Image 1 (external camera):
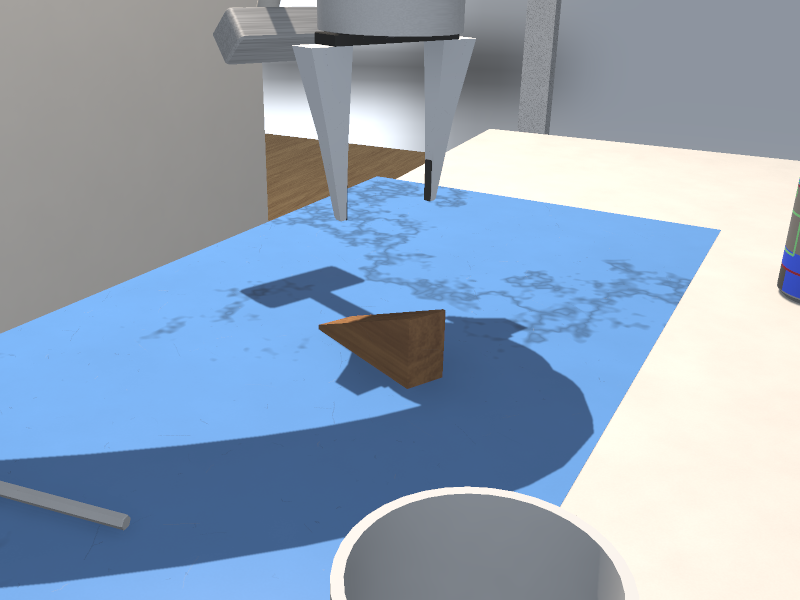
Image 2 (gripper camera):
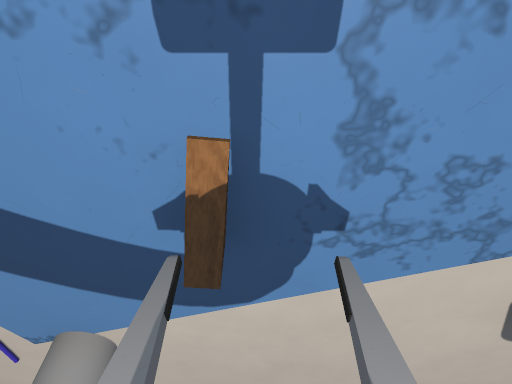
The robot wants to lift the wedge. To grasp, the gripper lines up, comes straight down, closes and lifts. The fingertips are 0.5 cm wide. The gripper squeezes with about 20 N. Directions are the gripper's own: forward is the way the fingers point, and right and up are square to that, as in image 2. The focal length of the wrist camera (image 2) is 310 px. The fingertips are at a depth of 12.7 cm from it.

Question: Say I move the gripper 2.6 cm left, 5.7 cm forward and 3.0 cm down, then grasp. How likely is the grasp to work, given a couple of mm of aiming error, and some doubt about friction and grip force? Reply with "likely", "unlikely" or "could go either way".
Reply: likely

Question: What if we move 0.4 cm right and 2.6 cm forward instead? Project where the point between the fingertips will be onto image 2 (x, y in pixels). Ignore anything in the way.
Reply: (267, 214)

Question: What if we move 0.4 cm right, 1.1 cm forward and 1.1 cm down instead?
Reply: (267, 253)
